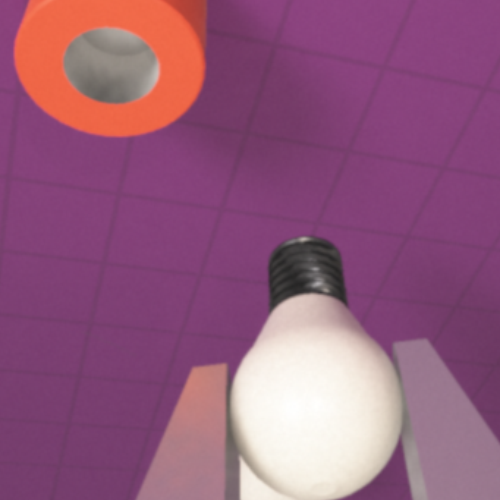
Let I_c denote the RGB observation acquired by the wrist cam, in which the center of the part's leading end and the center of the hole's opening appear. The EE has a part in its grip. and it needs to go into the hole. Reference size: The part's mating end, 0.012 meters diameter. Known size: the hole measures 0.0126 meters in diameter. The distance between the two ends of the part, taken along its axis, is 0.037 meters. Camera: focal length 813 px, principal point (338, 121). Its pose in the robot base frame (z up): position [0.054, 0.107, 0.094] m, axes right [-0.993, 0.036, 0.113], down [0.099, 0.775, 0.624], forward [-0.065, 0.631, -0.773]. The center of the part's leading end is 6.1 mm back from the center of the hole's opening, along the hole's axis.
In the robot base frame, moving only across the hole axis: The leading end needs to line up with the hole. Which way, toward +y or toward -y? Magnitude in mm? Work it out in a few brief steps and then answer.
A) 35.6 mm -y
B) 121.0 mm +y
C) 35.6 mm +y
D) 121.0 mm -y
Move to the right ≈ -27.9 mm, along [-0.99, 0.13, 0.00]
Move away from the viewer ≈ -32.3 mm, along [0.13, 0.99, 0.00]
y: -27.9 × 0.13 + -32.3 × 0.99 = -35.6 mm
Final answer: A
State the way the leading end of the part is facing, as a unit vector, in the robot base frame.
[-0.02, 0.02, -1.00]
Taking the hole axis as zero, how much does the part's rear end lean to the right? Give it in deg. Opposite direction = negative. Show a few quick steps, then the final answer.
Leading end at (304, 260)
30 mm back along its center line: (318, 433)
If it were straight, that would be at (323, 436)
The difference has a component of 5.3 px to the left
At about 7.71 px/mm, that's 5.3 / 7.71 = 0.7 mm
Its rear end leans asin(0.7 / 30) = 1° that way, so its leading end points to the right
Final answer: -1
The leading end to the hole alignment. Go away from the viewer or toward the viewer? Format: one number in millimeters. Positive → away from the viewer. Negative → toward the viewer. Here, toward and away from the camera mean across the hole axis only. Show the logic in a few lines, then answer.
Leading end at (304, 260), hole at (111, 67)
Gap along the axis ≈ 6.1 mm
Pushed straight in, it lands at (301, 232)
Its miss has a component of 163.5 px away from the viewer
Scale that way ≈ 5.07 px/mm
Offset = 163.5 / 5.07 = 32.2 mm
Final answer: -32.2
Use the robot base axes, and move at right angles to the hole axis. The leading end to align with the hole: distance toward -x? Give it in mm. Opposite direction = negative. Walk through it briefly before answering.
Move to the right ≈ -27.9 mm, along [-0.99, 0.13, 0.00]
Move away from the viewer ≈ -32.3 mm, along [0.13, 0.99, 0.00]
x: -27.9 × -0.99 + -32.3 × 0.13 = 23.4 mm
Final answer: -23.4
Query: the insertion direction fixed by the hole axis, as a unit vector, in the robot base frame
[0.00, 0.00, -1.00]
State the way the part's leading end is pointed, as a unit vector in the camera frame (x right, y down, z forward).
[-0.09, -0.61, 0.79]
